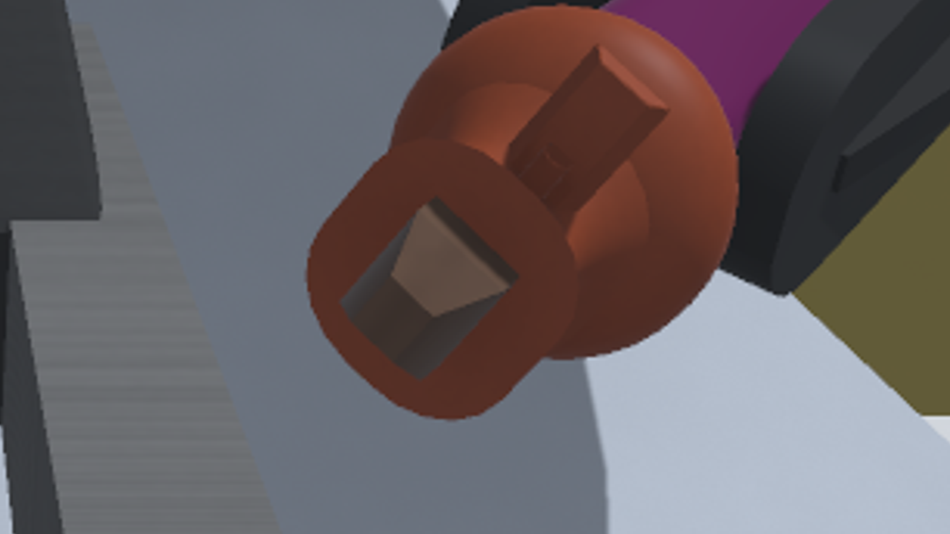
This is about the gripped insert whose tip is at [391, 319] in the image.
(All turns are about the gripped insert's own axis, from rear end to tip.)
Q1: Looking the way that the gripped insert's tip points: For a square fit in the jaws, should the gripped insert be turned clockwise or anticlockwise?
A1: Clockwise

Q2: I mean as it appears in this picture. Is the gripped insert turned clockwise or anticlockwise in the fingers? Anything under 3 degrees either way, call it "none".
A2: Clockwise

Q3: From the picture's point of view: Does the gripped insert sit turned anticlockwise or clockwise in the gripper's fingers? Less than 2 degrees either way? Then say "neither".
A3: Clockwise
